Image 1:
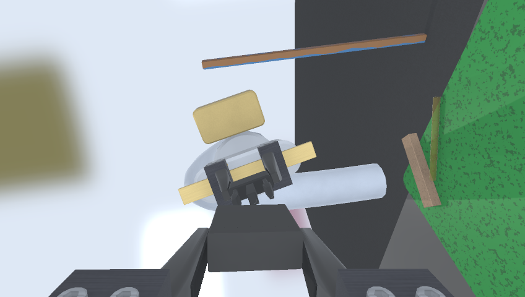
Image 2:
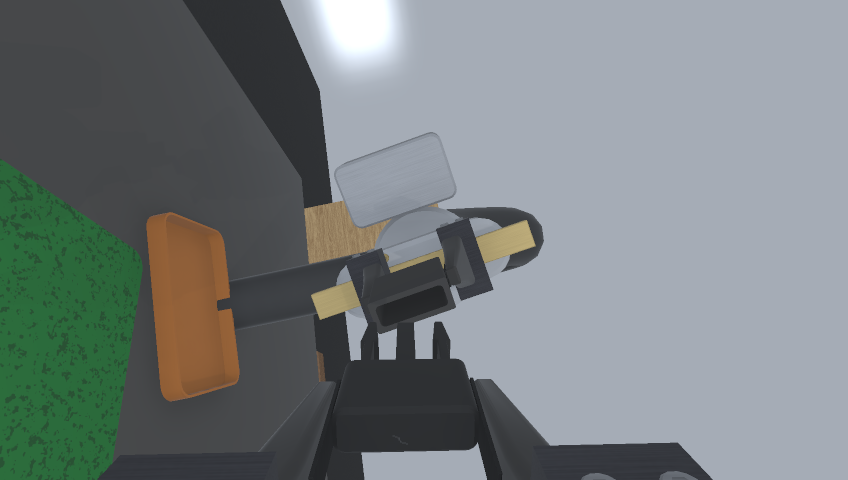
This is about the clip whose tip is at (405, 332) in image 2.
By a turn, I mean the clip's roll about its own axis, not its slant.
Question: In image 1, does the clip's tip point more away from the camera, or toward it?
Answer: Toward
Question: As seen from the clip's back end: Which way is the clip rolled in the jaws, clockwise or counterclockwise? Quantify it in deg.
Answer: 0 deg
